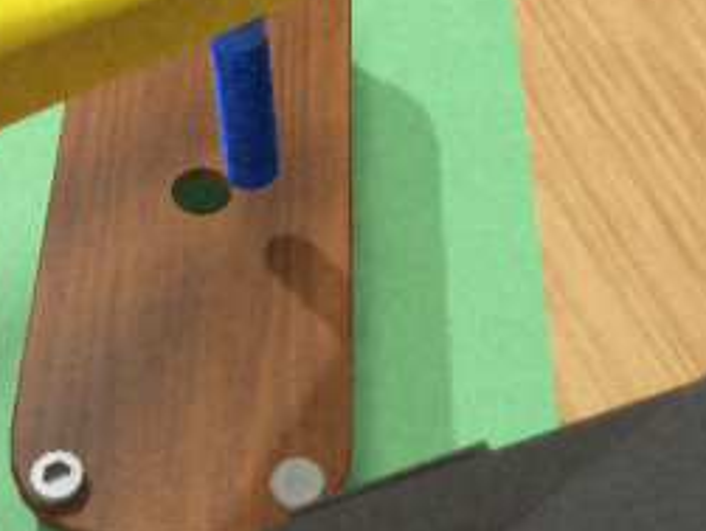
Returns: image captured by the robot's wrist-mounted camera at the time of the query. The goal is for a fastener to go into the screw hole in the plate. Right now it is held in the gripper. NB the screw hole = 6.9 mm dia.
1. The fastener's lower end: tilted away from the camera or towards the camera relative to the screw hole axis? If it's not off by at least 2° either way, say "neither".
Towards
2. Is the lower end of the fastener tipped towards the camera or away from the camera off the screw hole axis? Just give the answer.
Towards
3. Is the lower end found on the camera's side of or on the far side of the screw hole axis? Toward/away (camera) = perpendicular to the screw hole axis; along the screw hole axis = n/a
Camera's side
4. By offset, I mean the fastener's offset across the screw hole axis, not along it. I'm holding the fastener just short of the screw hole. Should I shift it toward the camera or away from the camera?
I should shift it away from the camera.
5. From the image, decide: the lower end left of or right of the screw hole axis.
Right
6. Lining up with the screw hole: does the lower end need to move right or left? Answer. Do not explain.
Left
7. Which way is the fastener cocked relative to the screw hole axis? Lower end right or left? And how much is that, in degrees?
5.4° right
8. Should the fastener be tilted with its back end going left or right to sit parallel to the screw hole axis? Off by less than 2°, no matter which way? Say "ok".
Right
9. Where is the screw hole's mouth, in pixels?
(201, 191)
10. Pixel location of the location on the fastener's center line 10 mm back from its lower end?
(245, 105)
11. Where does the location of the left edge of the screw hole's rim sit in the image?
(171, 191)
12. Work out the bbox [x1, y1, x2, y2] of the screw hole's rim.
[171, 167, 232, 215]
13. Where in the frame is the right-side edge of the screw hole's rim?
(232, 191)
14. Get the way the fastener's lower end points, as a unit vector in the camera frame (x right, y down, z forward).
[0.03, 0.80, 0.60]
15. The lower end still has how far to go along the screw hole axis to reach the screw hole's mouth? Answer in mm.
8.2 mm
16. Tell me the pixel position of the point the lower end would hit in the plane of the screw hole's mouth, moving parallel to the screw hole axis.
(250, 219)
